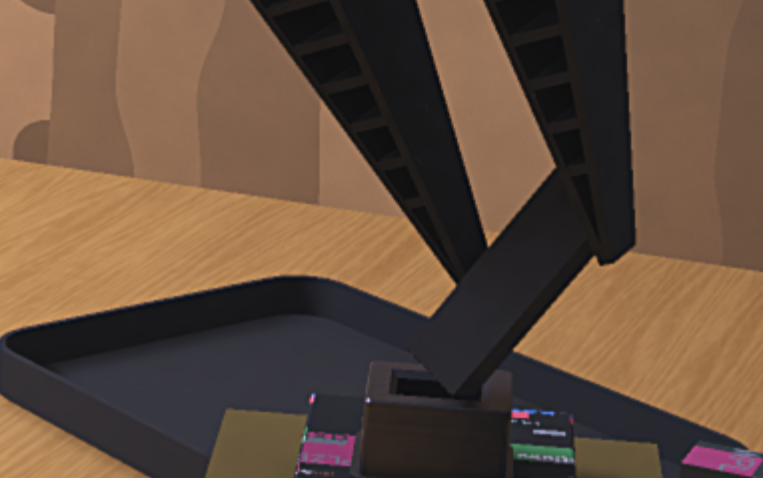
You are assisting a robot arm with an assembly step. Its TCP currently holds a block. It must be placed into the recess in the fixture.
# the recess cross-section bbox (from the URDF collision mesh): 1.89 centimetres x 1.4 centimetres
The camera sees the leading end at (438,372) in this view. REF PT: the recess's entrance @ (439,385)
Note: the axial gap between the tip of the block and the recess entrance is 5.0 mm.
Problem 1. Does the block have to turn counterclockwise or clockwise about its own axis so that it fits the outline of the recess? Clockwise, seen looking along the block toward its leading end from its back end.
counterclockwise
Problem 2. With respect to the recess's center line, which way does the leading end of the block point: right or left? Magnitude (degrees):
left, 33°
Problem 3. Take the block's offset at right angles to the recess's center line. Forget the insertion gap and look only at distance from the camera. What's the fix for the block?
Move it away from the camera.
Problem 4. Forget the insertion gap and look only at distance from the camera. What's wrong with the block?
Too close to the camera.
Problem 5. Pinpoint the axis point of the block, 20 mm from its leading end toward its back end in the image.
(496,303)
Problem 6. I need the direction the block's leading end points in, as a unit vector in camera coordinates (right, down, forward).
[-0.54, 0.71, 0.46]
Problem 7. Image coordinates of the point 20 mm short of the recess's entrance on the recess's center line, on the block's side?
(447,299)
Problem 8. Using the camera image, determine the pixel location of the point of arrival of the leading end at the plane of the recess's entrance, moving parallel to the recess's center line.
(436,393)
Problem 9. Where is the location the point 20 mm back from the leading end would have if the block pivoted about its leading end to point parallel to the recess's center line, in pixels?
(447,285)
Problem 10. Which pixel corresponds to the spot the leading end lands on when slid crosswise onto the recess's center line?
(441,364)
